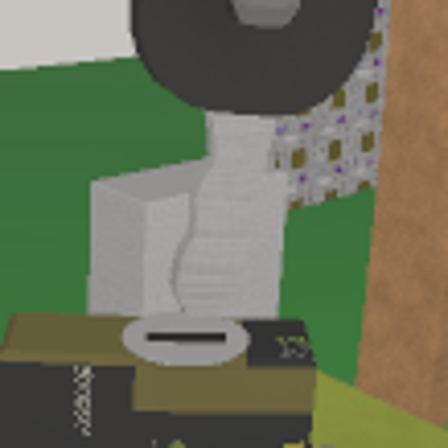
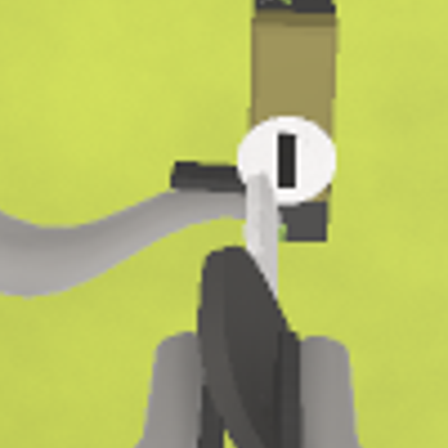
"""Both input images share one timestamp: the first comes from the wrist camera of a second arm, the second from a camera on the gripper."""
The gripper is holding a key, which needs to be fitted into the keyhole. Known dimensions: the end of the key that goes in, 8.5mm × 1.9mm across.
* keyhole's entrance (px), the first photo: (185, 337)
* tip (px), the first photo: (194, 311)
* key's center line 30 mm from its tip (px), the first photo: (250, 44)
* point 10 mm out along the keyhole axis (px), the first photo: (188, 256)
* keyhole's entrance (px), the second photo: (286, 161)
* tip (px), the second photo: (262, 180)
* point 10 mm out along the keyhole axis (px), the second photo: (287, 193)
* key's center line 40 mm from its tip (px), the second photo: (256, 388)
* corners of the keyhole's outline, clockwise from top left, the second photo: (278, 132), (296, 133), (294, 188), (276, 188)
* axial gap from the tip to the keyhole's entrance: 4.9 mm
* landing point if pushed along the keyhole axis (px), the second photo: (262, 164)
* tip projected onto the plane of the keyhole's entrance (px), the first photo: (192, 351)
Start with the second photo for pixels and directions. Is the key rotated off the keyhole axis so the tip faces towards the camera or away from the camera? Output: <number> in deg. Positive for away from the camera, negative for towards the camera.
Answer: -9
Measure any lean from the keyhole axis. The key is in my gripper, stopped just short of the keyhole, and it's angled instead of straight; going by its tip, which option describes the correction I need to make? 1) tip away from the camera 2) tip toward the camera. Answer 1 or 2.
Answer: 1
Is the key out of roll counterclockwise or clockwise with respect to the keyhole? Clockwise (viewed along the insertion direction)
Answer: counterclockwise
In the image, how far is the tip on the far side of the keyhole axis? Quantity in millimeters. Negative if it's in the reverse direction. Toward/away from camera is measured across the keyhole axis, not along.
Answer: 0.6
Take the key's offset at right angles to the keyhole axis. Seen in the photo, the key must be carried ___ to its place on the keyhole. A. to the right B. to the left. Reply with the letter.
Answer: A
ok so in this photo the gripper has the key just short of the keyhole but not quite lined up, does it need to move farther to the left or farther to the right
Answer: farther to the right
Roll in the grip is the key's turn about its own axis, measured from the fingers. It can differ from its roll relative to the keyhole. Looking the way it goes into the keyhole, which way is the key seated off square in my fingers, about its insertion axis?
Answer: Counterclockwise
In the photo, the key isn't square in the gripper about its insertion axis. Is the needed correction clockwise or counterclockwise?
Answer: Clockwise
